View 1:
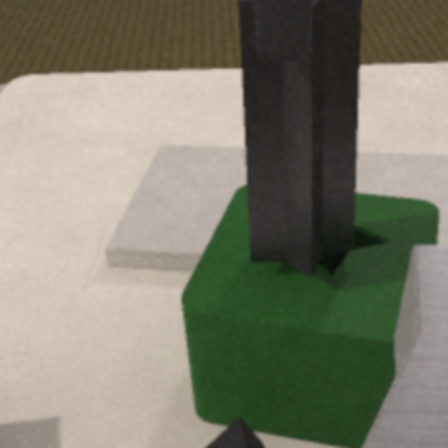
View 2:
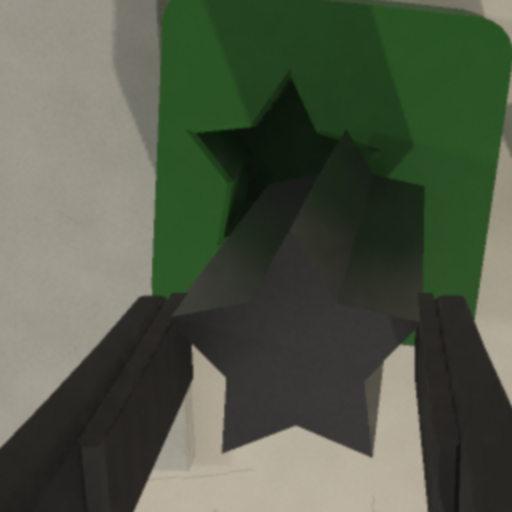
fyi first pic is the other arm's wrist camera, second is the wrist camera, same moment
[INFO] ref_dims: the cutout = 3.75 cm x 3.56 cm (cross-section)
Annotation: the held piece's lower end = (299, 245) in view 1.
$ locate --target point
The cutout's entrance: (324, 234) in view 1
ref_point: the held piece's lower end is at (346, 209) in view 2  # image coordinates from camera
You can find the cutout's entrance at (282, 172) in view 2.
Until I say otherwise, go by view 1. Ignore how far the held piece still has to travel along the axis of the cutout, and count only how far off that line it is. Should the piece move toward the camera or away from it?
away

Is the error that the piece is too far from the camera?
No

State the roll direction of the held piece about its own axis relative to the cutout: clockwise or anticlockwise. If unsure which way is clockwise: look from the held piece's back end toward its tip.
anticlockwise

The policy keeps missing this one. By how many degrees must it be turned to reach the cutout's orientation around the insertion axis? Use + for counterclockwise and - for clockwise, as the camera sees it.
-6°

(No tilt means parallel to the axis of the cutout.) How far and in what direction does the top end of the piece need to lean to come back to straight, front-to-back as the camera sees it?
2° toward the camera

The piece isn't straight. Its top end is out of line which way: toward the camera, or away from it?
away

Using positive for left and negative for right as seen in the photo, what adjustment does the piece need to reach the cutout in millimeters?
-8.0 mm

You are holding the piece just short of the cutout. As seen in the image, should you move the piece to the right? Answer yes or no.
Yes
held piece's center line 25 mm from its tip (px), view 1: (298, 174)
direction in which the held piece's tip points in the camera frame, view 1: [0.03, 0.88, 0.46]
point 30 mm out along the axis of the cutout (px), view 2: (265, 206)
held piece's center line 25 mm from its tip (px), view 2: (335, 242)
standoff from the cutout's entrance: 4.9 mm
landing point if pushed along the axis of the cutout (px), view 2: (347, 204)
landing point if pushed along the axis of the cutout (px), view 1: (299, 258)

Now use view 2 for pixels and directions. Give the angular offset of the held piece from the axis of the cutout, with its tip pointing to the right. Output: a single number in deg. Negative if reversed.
3
